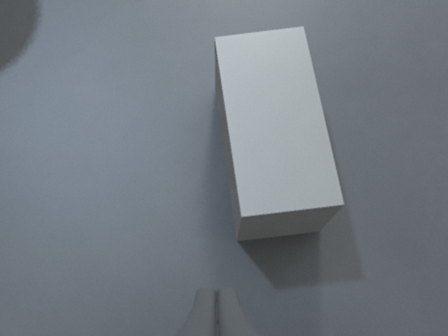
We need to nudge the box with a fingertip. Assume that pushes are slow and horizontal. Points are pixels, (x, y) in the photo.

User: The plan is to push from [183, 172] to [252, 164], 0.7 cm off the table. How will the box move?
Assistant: It slides, and turns counterclockwise by about 25° (seen from above).
